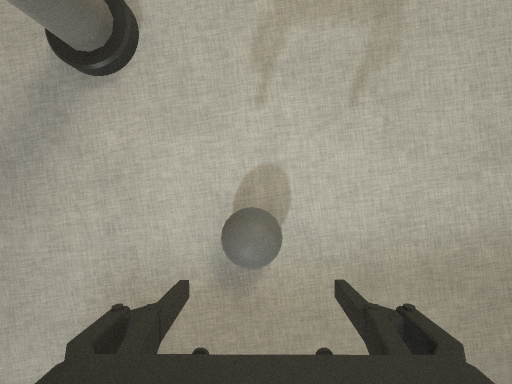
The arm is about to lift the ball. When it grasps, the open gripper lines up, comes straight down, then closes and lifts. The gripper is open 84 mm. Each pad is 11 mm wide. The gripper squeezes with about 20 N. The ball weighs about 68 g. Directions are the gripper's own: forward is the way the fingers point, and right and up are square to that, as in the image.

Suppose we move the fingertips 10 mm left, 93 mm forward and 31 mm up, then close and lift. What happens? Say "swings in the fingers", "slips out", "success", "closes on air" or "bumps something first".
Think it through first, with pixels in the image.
Open fingertips: (205, 216) and (295, 215)
Their height above the table: 41 mm
Way in: clear.
The fingers overlap it by 13 mm from their tips.
They meet a corner or a slope.
That's too steep for friction to hold.
Answer: slips out
